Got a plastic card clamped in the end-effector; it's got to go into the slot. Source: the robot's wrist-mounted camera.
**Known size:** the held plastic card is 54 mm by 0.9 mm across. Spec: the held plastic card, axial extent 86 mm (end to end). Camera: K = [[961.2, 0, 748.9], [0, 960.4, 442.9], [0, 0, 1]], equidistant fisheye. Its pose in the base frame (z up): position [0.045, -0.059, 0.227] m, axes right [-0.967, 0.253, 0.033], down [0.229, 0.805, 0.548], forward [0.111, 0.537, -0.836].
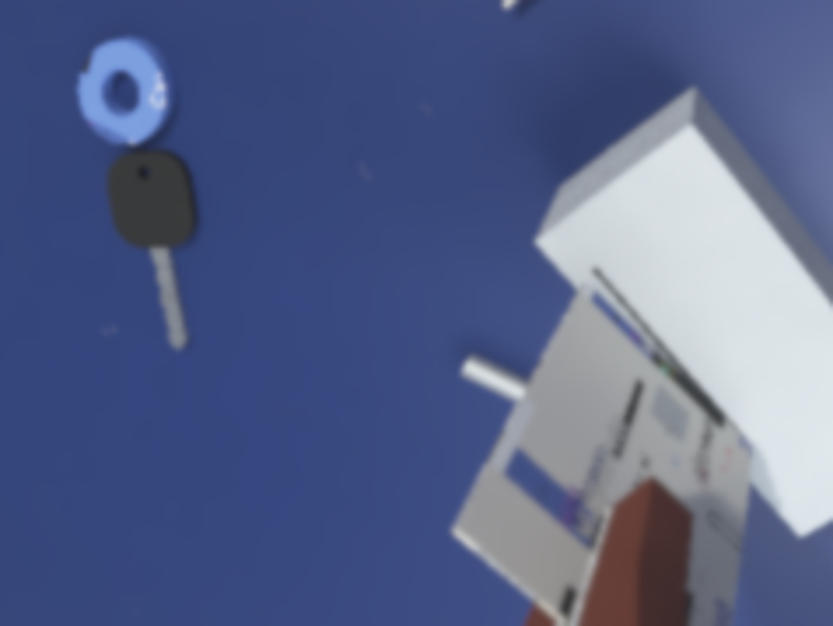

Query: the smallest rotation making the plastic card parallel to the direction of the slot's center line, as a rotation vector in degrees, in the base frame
[-2, -6, 0]
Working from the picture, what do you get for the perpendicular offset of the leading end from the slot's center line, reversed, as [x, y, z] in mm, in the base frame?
[0.0, -0.1, 0.0]
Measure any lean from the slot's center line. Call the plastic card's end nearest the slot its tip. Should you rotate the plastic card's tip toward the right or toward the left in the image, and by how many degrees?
Toward the left, 6°
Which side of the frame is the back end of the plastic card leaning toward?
Left
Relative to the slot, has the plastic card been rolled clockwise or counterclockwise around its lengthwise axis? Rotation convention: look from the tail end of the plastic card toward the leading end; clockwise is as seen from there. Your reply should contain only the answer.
Counterclockwise
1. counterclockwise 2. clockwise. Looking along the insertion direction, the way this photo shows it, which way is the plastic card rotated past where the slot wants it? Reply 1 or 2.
1
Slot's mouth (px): (672, 357)
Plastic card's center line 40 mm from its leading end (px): (641, 469)
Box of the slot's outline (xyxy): [593, 269, 744, 439]
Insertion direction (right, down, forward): [-0.03, -0.55, 0.84]
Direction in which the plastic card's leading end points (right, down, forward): [0.07, -0.54, 0.84]
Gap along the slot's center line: 4.2 mm
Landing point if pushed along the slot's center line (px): (672, 358)
